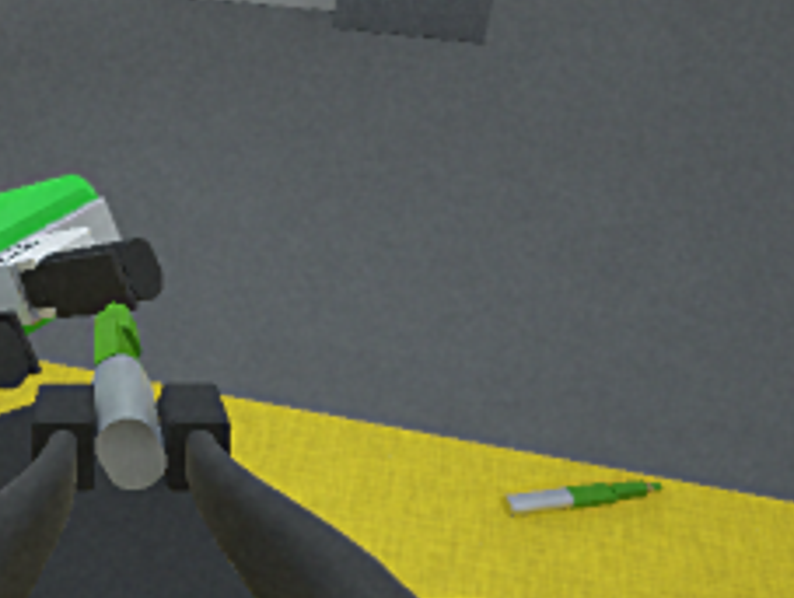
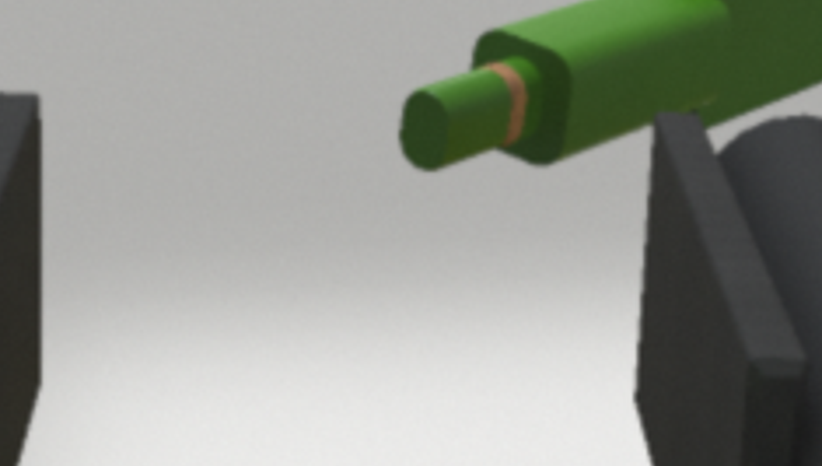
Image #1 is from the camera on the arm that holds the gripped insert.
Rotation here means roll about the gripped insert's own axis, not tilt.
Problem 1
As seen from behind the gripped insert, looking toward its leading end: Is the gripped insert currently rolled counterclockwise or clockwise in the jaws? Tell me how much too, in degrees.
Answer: Counterclockwise, 28.7 degrees
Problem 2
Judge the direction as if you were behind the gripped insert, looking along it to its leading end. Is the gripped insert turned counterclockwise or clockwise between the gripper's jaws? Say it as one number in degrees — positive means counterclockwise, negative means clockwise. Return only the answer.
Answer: 28.7
